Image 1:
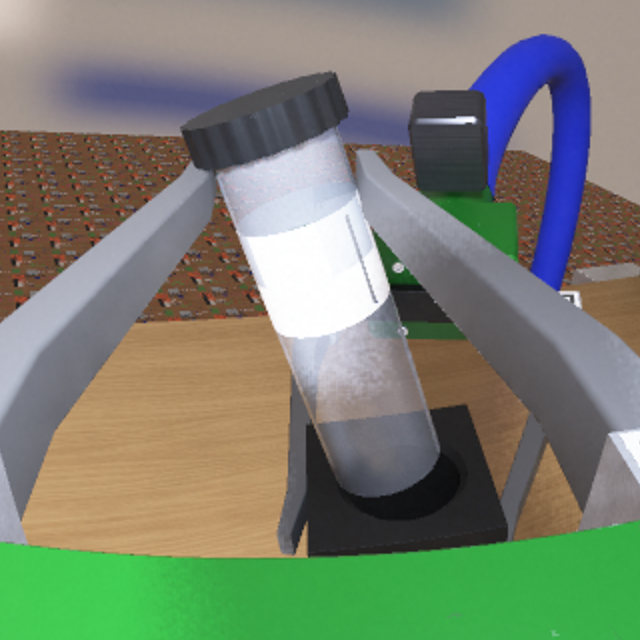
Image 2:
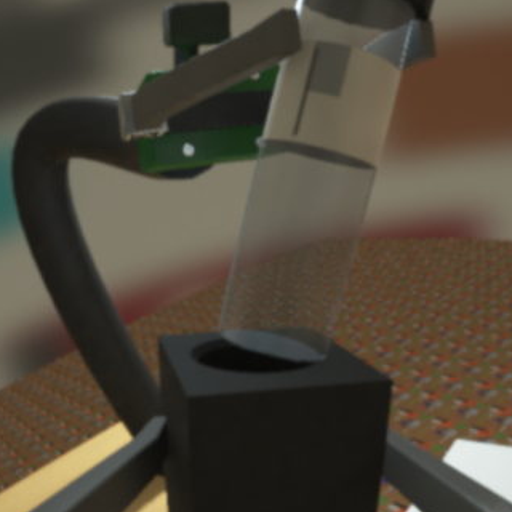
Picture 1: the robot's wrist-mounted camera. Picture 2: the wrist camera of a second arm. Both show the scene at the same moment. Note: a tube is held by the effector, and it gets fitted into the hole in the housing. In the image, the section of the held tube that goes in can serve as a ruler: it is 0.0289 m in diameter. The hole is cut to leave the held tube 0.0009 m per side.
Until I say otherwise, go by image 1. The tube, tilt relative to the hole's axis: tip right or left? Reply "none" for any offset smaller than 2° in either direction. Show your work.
Tip at x=387, y=462
50 mm back along its center line: x=331, y=304
If it were straight, that would be at x=374, y=299
The difference has a component of 43.5 px left
At about 4.25 px/mm, that's 43.5 / 4.25 = 10.2 mm
Its tail end leans asin(10.2 / 50) = 12° that way, so its tip points right
So: Right
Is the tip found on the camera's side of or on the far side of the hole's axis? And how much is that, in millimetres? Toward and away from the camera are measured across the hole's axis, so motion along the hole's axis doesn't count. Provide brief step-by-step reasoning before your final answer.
Image 1: tip at x=387, y=462, hole at x=402, y=475
Image 2: tip at x=272, y=344, hole at x=256, y=352
Let g be the gap along the axis, d the offset away from image 1's camera, and s the offset to the right in image 1
s ≈ -3.6 mm
In image 1 it looks 4.0 mm out along the axis: 0.74 g + 0.67 d + 0.01 s = 4.0
In image 2 it looks 2.2 mm out along the axis: 0.96 g - 0.27 d - 0.06 s = 2.2
Solving: g = 2.9 mm, d = 2.9 mm
So: Far side, 2.9 mm
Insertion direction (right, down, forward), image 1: [0.13, 0.96, 0.26]
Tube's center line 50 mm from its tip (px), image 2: x=319, y=154
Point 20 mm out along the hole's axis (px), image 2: x=257, y=277
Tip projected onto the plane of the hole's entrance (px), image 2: x=271, y=355
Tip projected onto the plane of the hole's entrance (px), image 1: x=388, y=469
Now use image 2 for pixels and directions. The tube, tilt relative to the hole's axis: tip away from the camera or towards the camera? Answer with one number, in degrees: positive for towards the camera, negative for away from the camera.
1
